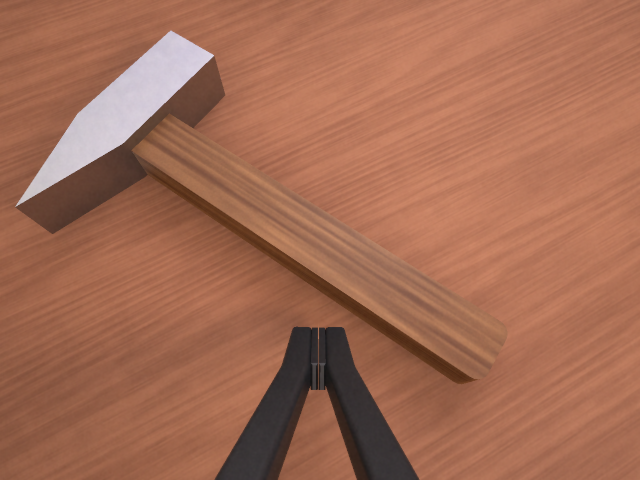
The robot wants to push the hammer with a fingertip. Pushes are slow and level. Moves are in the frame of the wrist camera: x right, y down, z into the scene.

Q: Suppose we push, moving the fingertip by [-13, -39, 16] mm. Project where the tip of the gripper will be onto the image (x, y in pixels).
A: [284, 226]

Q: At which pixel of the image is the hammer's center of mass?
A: [154, 131]

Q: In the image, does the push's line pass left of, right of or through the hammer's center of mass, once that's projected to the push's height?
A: Right of it

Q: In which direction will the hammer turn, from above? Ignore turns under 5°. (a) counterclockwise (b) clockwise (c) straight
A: a

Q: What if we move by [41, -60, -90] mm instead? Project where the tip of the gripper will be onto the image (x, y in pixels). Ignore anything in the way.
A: [610, 50]

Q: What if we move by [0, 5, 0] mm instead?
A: [318, 354]

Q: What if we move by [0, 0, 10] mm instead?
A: [318, 333]
